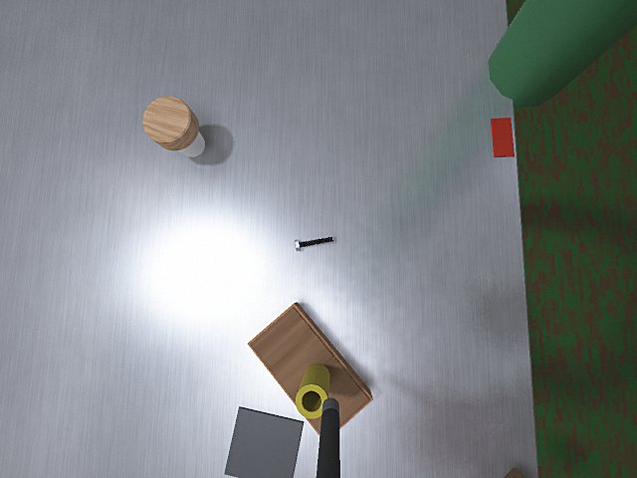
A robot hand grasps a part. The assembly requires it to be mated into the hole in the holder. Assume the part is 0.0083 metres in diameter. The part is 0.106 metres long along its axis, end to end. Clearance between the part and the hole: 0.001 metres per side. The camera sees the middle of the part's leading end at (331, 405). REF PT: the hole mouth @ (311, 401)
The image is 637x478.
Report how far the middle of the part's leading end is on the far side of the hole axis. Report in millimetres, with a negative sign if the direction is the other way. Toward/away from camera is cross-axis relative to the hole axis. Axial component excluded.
-3.3
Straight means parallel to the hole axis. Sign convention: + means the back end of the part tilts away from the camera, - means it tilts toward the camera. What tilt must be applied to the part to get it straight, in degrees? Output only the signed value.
-9
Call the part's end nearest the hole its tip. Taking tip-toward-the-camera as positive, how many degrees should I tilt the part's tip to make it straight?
-9 degrees
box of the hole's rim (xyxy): [301, 391, 321, 412]
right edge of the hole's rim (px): (321, 403)
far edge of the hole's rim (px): (310, 411)
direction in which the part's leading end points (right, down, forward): [0.05, -0.03, 1.00]
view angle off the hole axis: 19°
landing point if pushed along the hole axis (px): (331, 398)
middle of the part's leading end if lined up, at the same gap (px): (310, 408)
